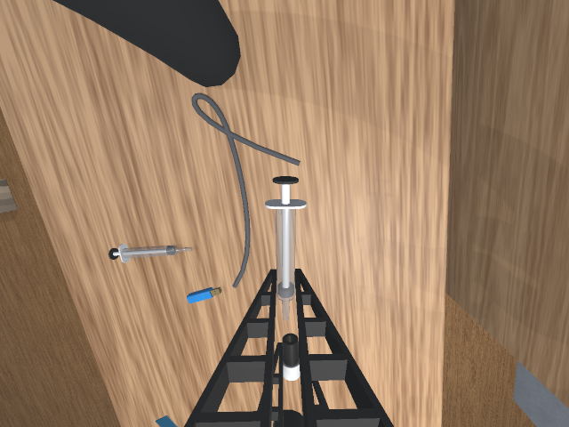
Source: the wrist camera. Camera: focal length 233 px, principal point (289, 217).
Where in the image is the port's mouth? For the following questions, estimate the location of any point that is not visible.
(290, 338)

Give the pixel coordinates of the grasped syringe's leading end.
(285, 318)

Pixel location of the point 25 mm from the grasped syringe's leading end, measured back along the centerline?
(285, 292)

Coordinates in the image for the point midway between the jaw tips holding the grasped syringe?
(285, 271)

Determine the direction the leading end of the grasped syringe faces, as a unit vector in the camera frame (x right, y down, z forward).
[0.00, 0.93, 0.38]

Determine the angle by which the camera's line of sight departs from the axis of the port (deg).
49

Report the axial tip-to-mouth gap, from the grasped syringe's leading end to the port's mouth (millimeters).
21.9

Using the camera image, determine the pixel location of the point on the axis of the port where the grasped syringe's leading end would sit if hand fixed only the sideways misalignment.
(289, 315)

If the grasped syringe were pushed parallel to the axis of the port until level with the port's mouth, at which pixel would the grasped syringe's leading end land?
(286, 342)

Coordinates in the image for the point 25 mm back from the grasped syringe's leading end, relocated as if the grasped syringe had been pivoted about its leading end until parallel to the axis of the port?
(284, 289)

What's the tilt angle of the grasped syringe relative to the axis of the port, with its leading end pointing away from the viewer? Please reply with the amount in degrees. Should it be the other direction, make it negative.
8

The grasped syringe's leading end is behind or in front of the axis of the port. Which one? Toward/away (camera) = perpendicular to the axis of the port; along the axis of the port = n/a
in front

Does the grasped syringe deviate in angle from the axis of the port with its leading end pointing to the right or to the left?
left

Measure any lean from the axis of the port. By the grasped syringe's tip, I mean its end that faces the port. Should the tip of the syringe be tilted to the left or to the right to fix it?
The tip should be tilted to the right.
